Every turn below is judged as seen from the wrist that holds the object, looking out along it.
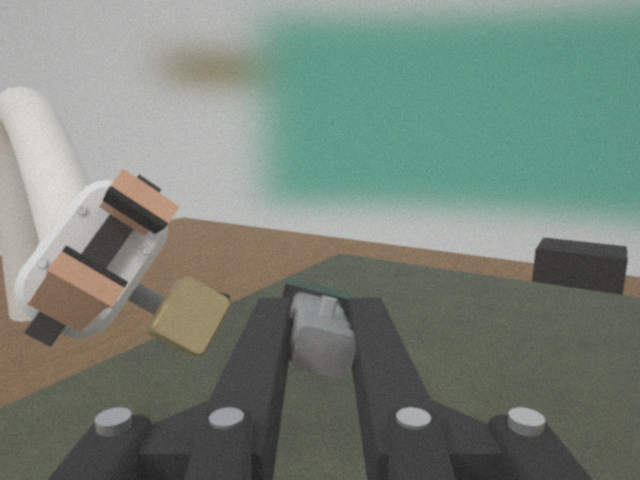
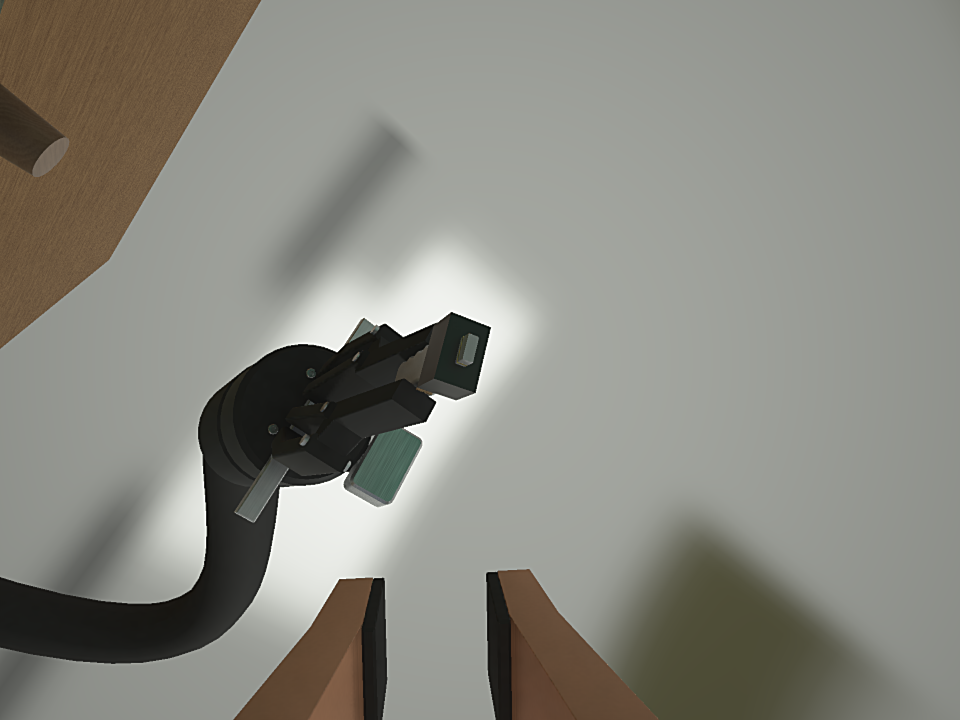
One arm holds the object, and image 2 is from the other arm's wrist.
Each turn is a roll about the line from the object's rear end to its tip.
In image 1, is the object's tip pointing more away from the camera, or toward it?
Away
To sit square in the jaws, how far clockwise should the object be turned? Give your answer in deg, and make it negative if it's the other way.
-15
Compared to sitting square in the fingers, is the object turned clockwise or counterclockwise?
Clockwise
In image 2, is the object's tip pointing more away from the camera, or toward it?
Toward
